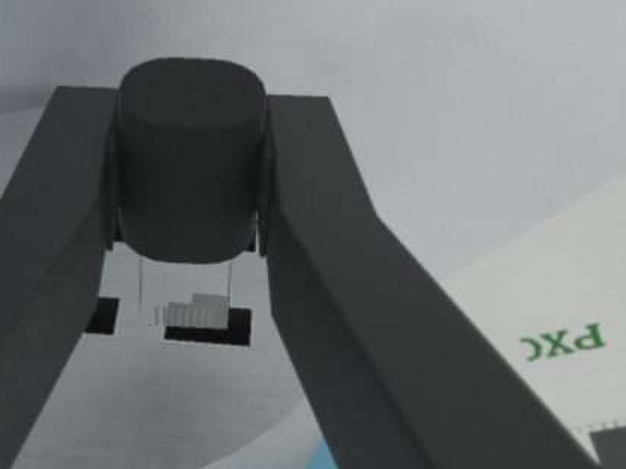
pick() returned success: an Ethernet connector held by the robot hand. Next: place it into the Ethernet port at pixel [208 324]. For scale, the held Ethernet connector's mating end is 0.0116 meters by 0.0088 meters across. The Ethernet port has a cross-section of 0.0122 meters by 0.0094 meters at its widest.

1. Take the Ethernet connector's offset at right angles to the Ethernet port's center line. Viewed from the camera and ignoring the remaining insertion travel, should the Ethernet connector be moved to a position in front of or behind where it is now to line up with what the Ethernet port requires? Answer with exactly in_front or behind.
behind

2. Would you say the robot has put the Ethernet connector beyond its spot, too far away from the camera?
No

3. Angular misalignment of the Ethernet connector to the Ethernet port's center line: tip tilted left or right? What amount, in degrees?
left, 1 degree

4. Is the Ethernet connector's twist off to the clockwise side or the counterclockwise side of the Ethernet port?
counterclockwise

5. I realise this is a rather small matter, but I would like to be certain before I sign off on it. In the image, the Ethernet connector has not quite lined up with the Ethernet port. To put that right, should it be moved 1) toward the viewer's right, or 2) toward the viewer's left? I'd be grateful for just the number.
1

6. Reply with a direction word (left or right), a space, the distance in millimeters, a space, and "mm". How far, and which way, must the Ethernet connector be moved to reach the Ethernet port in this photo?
right 3.5 mm

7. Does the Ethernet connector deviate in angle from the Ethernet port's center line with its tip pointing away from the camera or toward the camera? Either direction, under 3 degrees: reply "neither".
neither
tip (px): (183, 308)
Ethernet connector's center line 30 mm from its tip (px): (190, 138)
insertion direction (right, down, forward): [0.00, 0.80, 0.59]
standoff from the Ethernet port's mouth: 9.1 mm
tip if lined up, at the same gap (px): (210, 279)
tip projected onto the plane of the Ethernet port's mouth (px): (182, 354)
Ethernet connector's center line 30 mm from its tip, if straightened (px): (187, 134)
